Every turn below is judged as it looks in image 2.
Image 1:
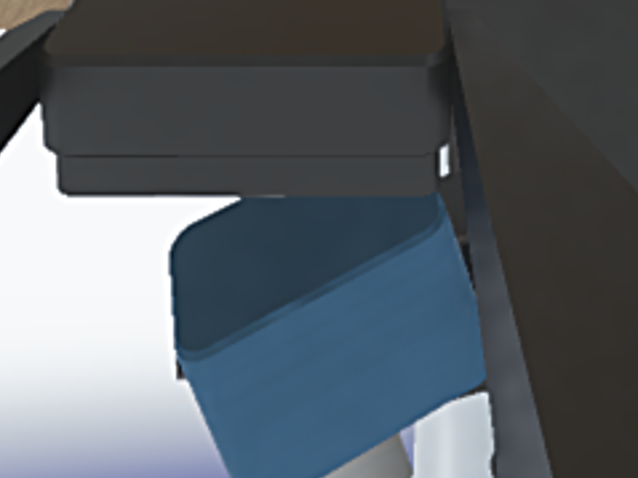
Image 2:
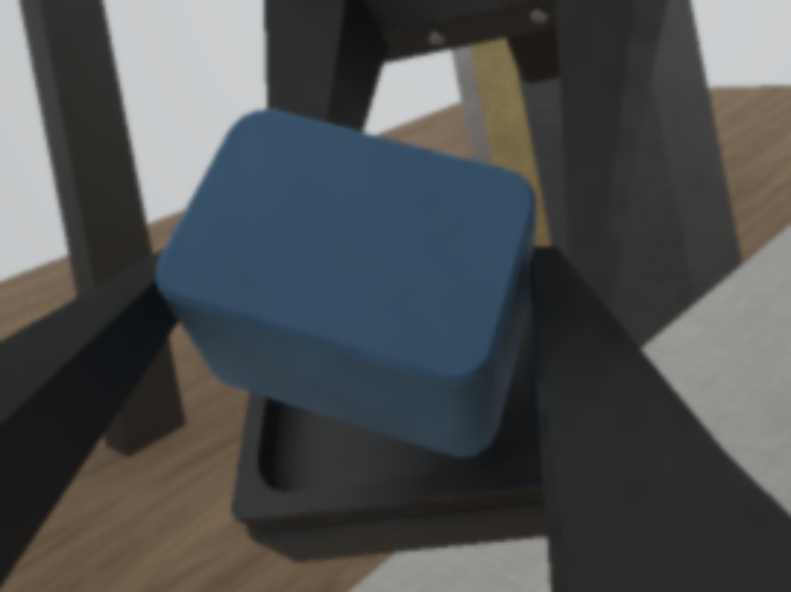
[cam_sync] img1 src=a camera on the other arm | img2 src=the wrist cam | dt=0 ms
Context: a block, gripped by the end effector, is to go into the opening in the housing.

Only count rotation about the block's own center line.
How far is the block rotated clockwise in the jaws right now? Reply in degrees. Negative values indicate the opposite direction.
16
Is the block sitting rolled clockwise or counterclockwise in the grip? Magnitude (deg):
clockwise, 16°
